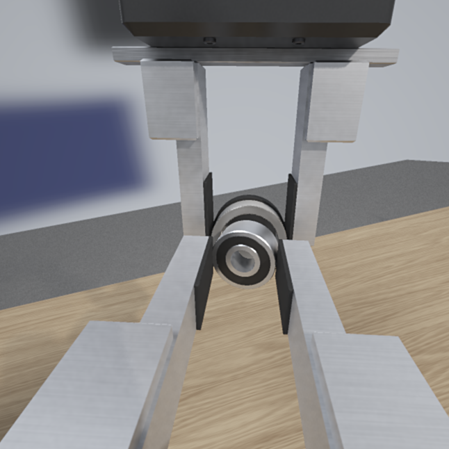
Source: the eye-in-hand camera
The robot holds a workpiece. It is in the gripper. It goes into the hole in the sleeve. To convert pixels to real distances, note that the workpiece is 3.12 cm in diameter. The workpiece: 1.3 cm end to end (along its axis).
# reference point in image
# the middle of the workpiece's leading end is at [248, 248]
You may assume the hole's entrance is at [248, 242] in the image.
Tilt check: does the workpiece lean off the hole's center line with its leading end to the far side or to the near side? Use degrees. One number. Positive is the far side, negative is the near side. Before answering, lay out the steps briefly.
Leading end at [248, 248]
10 mm back along its center line: [244, 257]
If it were straight, that would be at [248, 256]
The difference has a component of 1.9 px to the far side
At about 1.93 px/mm, that's 1.9 / 1.93 = 1.0 mm
Its back end leans asin(1.0 / 10) = 6° that way, so its leading end points to the near side
Answer: -6
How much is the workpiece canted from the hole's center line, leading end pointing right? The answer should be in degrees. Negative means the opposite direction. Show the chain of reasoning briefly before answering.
Leading end at [248, 248]
10 mm back along its center line: [244, 257]
If it were straight, that would be at [248, 256]
The difference has a component of 4.4 px left
At about 2.08 px/mm, that's 4.4 / 2.08 = 2.1 mm
Its back end leans asin(2.1 / 10) = 12° that way, so its leading end points right
Answer: 12
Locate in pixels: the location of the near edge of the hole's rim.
[248, 214]
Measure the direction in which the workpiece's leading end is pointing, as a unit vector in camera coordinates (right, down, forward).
[0.24, -0.32, 0.92]
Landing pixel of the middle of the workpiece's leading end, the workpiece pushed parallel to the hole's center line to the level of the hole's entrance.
[248, 242]
